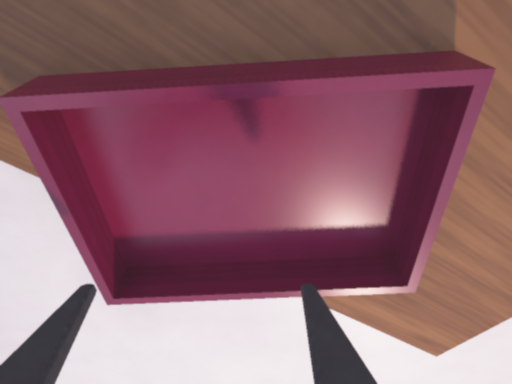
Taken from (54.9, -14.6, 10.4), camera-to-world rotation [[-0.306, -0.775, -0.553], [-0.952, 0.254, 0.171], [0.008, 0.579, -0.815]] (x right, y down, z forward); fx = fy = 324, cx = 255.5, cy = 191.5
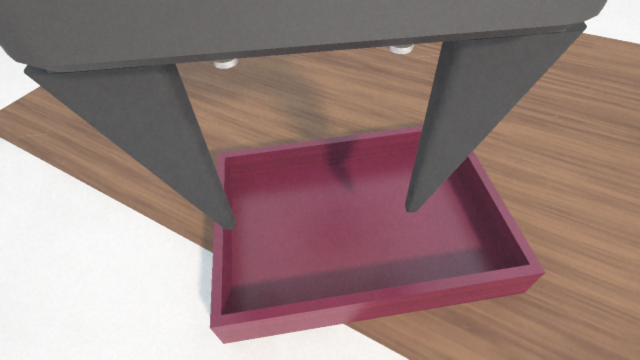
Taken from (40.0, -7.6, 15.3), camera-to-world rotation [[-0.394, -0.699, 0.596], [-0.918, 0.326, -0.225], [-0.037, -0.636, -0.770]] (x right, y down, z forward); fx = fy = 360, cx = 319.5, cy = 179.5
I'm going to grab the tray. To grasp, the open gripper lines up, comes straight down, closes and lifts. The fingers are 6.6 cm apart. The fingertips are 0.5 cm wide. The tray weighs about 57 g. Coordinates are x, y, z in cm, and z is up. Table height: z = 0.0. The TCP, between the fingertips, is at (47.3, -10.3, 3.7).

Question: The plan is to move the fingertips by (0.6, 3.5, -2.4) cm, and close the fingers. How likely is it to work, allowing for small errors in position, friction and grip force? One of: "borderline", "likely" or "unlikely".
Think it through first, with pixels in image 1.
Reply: Open fingertips: (33, 245) and (203, 245)
Their height above the table: 1.2 cm
Way in: clear.
The fingers overlap it by 0.8 cm from their tips.
Width at the pads: 0.4 cm
Once gripped, the pads press on it about 5° from head-on.
Weight: about 57 g
Center of mass: (252, 192), 6.4 cm horizontally from the middle of where it's gripped
The pads can hold that.
Answer: likely
